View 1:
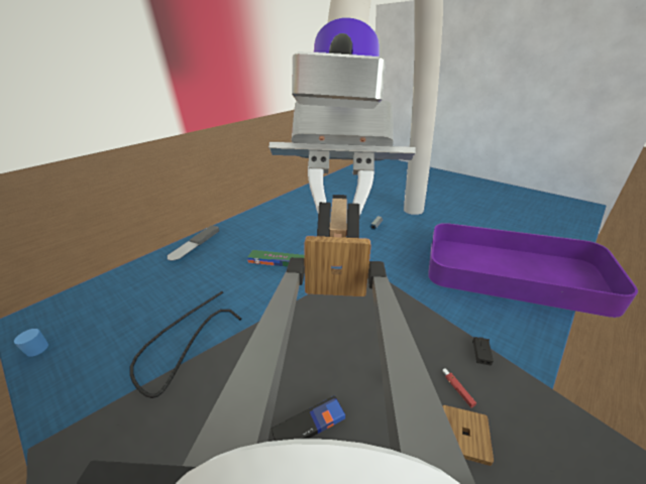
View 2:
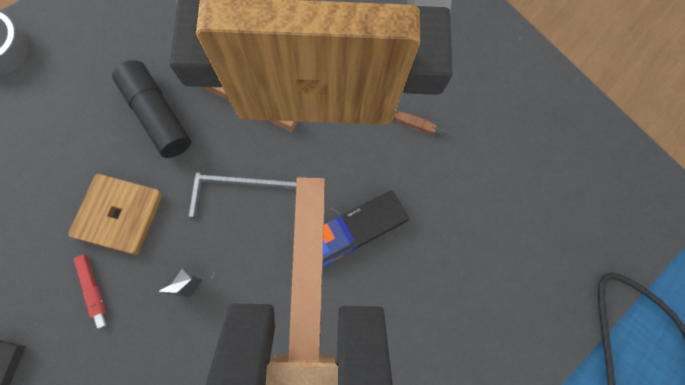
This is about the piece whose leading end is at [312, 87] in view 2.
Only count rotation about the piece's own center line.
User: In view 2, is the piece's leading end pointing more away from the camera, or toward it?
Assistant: toward
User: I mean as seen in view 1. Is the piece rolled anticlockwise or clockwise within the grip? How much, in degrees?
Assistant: 0°
